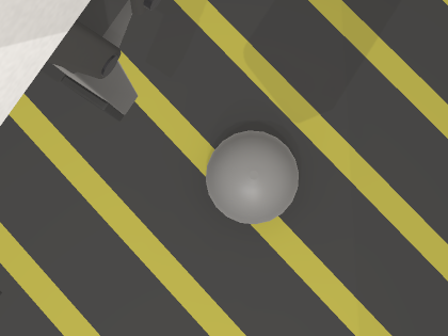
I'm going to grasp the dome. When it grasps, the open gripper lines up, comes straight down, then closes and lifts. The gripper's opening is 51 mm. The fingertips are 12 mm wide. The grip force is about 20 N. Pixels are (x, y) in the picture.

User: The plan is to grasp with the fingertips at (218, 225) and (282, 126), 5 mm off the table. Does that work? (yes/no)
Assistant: yes
